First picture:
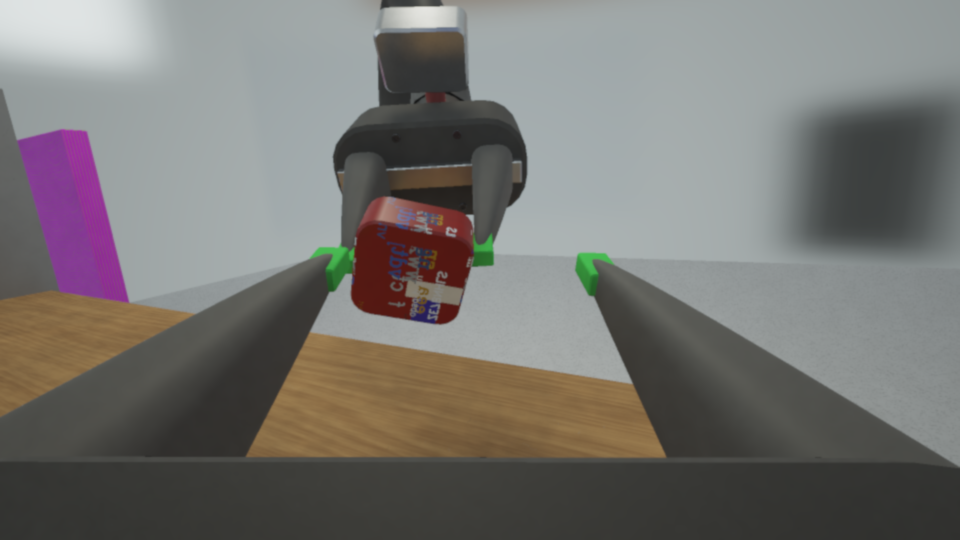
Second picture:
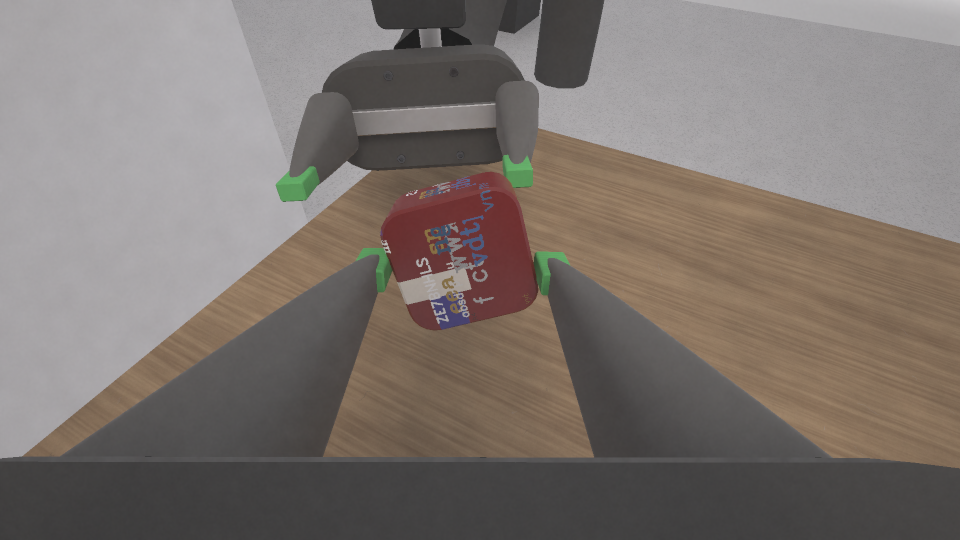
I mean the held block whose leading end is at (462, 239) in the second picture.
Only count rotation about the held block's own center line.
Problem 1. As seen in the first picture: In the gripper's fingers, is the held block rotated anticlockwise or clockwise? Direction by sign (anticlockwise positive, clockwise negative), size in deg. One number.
-16
